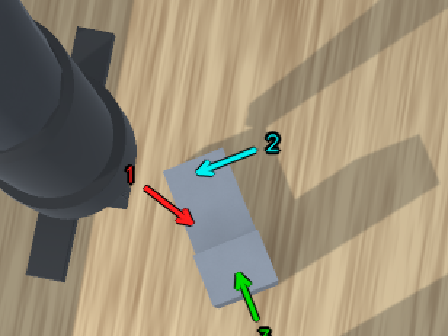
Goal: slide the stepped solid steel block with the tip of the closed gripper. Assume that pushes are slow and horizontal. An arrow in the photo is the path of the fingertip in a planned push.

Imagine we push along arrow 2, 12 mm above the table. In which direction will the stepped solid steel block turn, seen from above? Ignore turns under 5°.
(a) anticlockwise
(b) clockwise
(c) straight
a

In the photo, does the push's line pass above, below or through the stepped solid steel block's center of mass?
Above it

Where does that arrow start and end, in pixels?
From [254, 150] to [198, 172]
